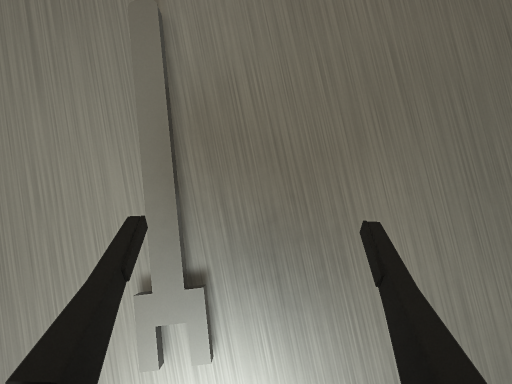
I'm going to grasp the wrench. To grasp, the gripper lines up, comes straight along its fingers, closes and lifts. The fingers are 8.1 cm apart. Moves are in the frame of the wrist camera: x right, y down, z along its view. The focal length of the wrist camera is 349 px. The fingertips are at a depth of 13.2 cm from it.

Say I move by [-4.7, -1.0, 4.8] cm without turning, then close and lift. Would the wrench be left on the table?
No

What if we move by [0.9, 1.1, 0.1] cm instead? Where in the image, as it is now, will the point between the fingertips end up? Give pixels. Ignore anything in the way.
[277, 251]
